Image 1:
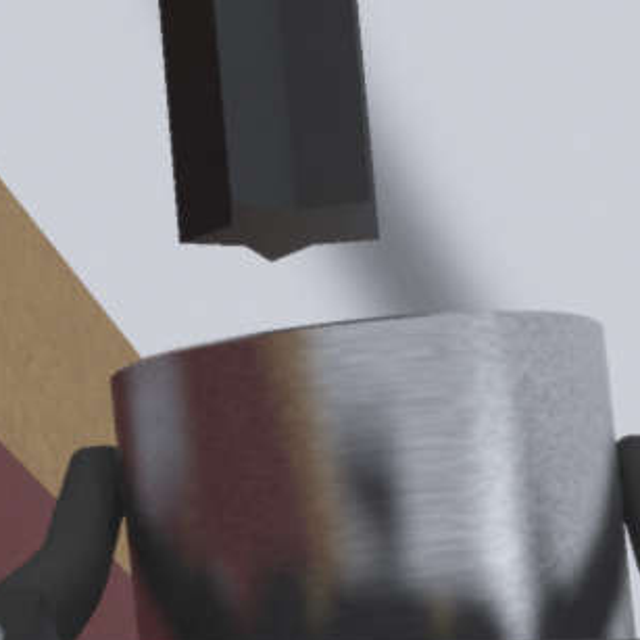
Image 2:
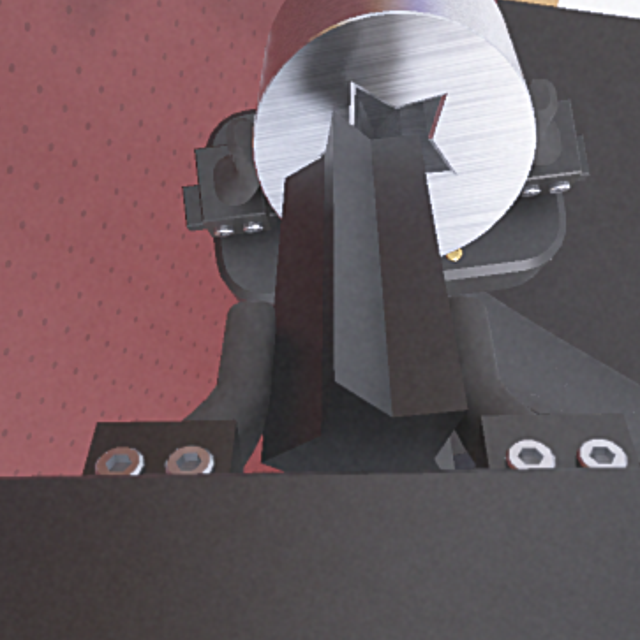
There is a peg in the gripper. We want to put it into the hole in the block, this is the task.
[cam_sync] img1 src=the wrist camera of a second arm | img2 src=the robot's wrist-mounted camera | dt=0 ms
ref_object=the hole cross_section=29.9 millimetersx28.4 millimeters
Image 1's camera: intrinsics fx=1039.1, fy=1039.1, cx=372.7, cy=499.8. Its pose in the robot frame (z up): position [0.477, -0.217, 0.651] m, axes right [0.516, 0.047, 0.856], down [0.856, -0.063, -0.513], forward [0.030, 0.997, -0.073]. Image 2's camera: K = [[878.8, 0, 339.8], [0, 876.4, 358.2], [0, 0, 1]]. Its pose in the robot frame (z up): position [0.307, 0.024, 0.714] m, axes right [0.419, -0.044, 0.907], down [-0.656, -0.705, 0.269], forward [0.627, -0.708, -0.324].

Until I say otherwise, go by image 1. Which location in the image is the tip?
(286, 231)
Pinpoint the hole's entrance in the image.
(351, 359)
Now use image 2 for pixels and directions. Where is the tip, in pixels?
(358, 175)
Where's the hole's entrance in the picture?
(389, 147)
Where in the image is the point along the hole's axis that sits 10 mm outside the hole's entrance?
(391, 170)
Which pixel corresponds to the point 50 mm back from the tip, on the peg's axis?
(365, 326)
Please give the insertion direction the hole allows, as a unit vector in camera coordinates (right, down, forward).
[0.00, -0.68, 0.74]
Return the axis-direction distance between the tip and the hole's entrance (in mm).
18.6 mm
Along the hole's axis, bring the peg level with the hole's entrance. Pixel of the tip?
(357, 130)
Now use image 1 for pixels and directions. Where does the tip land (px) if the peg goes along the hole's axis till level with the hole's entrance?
(301, 369)
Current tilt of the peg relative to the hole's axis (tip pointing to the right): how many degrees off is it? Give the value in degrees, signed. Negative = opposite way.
-1
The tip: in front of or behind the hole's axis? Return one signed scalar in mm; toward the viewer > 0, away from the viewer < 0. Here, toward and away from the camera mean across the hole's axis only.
-4.8
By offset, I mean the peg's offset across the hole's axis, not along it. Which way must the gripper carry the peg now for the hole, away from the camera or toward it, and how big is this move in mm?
Toward the camera, 4.8 mm.
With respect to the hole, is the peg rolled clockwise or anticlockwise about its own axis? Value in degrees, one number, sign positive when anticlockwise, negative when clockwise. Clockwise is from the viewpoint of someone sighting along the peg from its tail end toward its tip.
-10
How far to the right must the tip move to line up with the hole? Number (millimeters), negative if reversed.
6.6
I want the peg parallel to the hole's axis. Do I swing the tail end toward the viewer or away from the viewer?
Toward
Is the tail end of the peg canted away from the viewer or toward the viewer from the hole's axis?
Away
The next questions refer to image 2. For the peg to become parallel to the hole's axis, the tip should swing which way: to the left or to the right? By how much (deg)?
Right, 1 degree
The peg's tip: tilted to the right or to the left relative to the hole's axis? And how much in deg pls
Left, 1 degree
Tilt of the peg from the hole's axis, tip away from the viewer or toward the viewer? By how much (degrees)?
Away, 3 degrees
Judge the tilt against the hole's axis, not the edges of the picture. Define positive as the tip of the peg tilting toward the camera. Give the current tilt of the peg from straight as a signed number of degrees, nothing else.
-3
